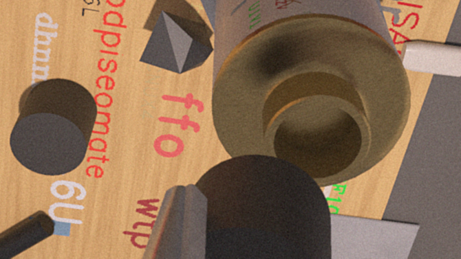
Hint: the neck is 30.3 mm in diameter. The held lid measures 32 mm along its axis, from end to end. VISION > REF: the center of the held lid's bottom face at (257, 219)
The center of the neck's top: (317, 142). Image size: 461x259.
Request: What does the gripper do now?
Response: Tilt the held lid's rear end 6° right and 10° to the far side, pivoting on its leading end. Move the held lid 17.5 mm right and 5.2 mm to the far side. Then slide it straight on.
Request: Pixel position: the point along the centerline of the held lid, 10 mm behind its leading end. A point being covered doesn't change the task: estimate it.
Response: (254, 243)
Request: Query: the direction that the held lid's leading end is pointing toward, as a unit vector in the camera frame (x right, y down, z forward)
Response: [0.08, -0.33, 0.94]
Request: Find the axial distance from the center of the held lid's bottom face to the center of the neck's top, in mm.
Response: 36.4 mm
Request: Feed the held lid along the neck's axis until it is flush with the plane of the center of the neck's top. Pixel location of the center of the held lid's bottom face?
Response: (253, 134)
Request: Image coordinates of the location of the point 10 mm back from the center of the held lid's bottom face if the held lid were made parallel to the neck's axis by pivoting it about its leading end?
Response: (259, 249)
